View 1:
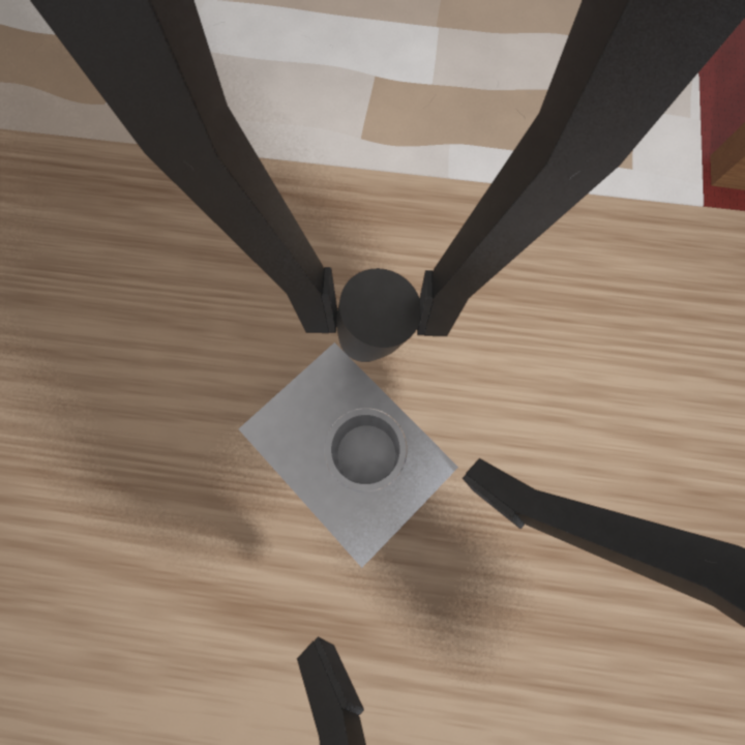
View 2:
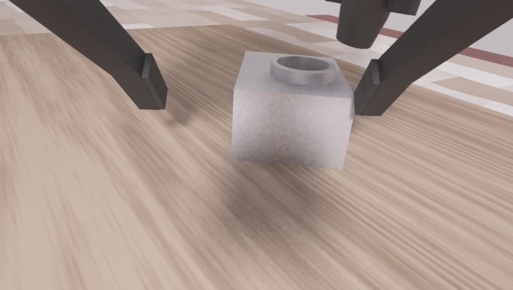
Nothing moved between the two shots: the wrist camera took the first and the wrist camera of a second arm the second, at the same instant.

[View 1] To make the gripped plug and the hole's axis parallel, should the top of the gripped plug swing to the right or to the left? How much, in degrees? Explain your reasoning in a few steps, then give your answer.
Leading end at (363, 337)
30 mm back along its center line: (380, 309)
If it were straight, that would be at (362, 306)
The difference has a component of 17.9 px to the right
At about 3.13 px/mm, that's 17.9 / 3.13 = 5.7 mm
Its top leans asin(5.7 / 30) = 11° that way, so its leading end points to the left
Answer: 11° left
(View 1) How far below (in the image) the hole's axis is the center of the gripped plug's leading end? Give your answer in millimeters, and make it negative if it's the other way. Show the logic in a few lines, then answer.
Leading end at (363, 337), hole at (365, 448)
Gap along the axis ≈ 6.3 mm
Pushed straight in, it lands at (364, 342)
Its miss has a component of 106.1 px toward the top of the picture
Scale that way ≈ 2.52 px/mm
Offset = 106.1 / 2.52 = 42.1 mm
Answer: -42.1
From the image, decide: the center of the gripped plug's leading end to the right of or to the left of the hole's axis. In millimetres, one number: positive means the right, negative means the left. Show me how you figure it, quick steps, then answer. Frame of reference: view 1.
Leading end at (363, 337), hole at (365, 448)
Gap along the axis ≈ 6.3 mm
Pushed straight in, it lands at (364, 342)
Its miss has a component of 1.8 px to the left
Scale that way ≈ 2.57 px/mm
Offset = 1.8 / 2.57 = 0.7 mm
Answer: -0.7
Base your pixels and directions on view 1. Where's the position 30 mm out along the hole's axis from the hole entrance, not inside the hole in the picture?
(364, 441)
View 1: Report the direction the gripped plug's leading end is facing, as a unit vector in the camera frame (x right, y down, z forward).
[-0.19, 0.23, 0.96]
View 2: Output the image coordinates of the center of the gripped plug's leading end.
(353, 41)
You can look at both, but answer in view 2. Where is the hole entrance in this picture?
(303, 63)
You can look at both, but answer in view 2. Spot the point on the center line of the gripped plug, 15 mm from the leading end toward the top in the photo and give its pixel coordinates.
(363, 14)
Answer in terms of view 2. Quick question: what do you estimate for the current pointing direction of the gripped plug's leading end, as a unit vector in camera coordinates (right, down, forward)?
[-0.18, 0.79, 0.58]
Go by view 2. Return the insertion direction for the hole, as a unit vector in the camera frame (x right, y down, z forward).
[-0.07, 0.89, 0.46]
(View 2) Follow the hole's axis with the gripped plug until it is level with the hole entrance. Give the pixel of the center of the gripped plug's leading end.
(351, 52)
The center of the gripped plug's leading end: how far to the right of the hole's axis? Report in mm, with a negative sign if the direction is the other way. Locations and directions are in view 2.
+23.4
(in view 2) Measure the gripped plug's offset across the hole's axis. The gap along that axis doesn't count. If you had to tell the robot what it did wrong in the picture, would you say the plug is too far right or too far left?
I'd say it's too far right.
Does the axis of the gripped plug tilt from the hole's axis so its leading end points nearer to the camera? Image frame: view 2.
No
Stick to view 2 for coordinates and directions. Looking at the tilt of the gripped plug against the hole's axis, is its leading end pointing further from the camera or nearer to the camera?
Further
